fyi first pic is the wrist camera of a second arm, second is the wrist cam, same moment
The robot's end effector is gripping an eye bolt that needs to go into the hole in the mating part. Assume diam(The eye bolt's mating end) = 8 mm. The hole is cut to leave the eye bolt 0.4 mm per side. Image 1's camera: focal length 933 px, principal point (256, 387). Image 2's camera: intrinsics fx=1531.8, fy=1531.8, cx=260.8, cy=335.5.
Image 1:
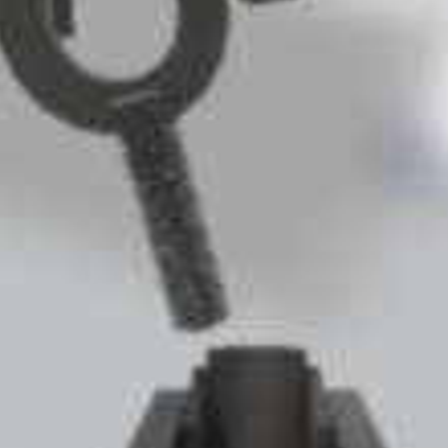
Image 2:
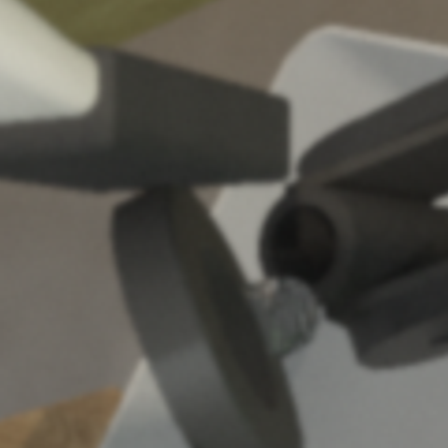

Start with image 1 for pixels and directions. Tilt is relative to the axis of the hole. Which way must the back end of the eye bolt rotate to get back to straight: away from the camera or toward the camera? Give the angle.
Away from the camera, 25°

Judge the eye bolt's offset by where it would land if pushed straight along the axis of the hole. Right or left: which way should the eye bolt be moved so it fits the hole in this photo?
right

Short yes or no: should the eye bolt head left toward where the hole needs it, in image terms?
No

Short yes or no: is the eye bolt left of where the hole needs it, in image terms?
Yes

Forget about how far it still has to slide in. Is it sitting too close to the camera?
No

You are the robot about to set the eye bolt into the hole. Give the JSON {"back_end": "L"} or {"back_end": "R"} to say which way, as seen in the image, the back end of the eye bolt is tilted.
{"back_end": "L"}
